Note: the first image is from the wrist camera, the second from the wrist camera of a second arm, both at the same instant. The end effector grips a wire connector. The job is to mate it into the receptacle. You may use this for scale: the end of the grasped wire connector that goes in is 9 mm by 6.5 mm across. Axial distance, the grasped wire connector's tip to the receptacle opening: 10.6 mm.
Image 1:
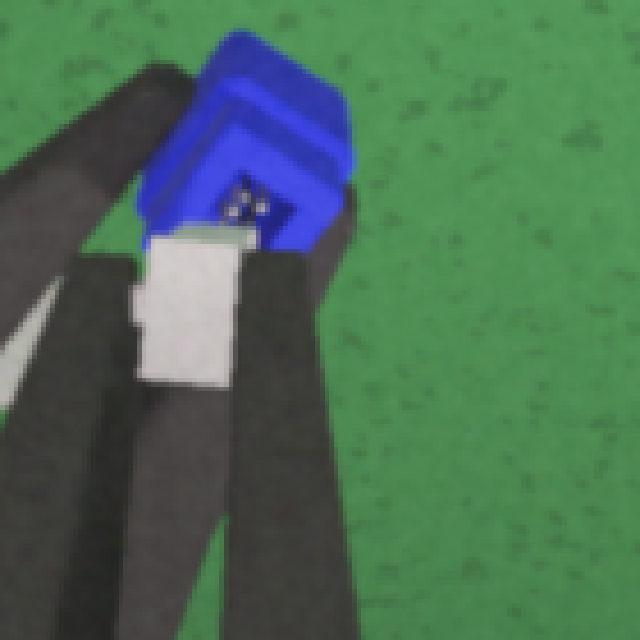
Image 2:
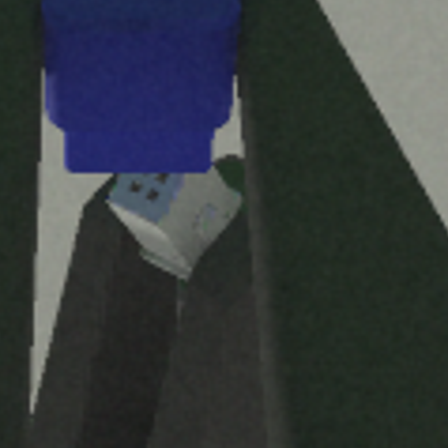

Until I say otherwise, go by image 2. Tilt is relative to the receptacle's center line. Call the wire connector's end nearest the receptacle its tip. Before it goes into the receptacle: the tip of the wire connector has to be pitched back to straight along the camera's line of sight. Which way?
Away from the lens
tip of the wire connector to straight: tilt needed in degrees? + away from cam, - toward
+15°
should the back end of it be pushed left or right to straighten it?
left
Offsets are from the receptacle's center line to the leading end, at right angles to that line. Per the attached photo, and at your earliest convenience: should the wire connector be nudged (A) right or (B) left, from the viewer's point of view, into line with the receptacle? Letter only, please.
B
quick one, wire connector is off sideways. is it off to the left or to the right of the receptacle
to the right
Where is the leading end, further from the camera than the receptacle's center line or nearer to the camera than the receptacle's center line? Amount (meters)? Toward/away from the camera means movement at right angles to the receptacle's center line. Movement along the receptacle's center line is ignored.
0.001 m nearer
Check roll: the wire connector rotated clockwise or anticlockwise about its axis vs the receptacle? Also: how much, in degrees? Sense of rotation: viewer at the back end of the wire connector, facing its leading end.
32° anticlockwise
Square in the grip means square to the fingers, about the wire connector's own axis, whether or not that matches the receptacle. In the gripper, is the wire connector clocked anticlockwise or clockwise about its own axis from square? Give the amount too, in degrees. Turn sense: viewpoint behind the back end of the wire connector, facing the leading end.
6° clockwise
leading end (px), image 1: [217, 275]
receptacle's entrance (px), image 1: [241, 225]
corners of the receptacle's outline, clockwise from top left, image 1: [239, 168], [299, 208], [243, 281], [184, 242]
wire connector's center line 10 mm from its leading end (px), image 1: [202, 294]
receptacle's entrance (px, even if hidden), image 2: [136, 104]
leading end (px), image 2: [153, 173]
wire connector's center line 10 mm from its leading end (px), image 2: [176, 205]
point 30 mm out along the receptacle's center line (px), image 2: [133, 272]
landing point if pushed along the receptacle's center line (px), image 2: [155, 109]
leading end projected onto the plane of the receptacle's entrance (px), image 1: [222, 220]
